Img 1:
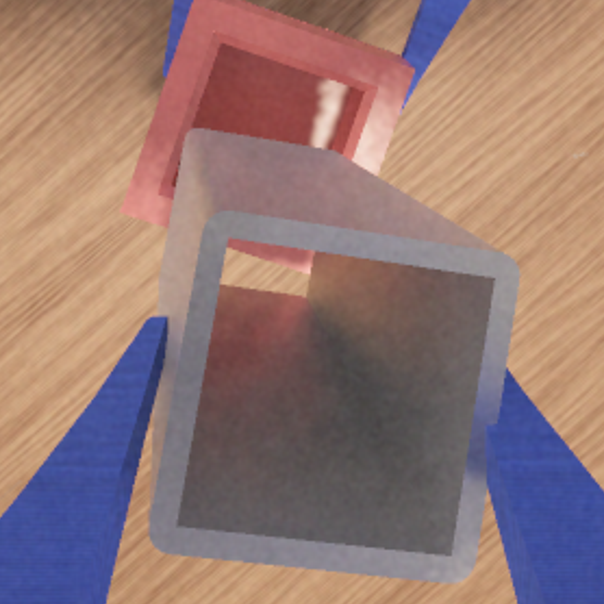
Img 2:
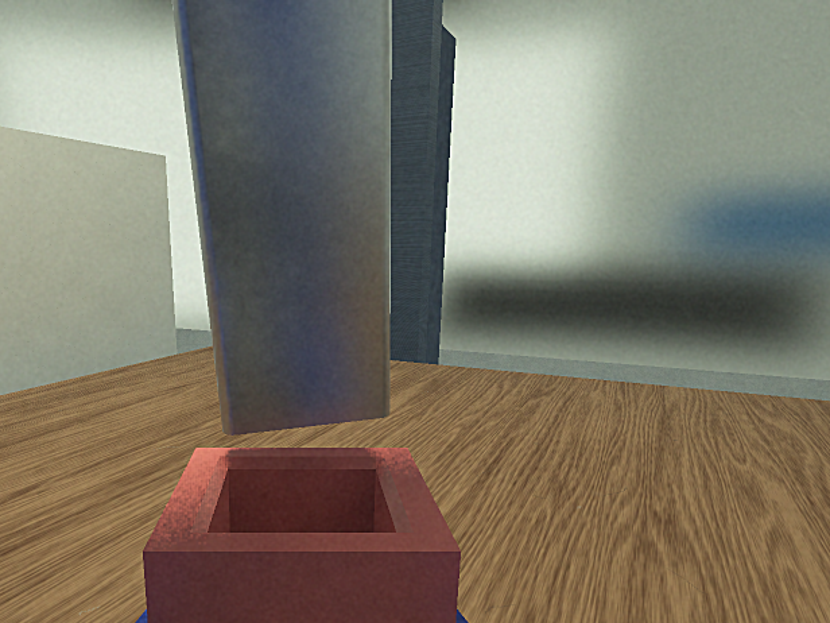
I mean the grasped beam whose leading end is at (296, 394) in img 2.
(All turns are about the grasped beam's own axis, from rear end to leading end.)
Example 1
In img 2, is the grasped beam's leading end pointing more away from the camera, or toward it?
Away

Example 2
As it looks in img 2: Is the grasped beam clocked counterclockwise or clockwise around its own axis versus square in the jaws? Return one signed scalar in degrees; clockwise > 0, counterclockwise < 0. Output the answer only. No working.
11

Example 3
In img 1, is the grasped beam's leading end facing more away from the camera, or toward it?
Away
